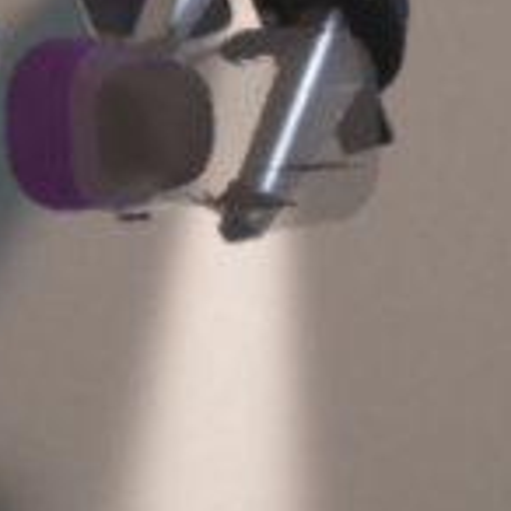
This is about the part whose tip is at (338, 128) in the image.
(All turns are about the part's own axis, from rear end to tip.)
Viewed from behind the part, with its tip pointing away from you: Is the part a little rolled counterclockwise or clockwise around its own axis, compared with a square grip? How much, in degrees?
27.7 deg counterclockwise
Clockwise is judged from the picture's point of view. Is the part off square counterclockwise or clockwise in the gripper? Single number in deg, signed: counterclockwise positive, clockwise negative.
-27.7
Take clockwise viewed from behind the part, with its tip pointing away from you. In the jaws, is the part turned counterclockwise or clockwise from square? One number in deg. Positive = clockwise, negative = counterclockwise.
-27.7
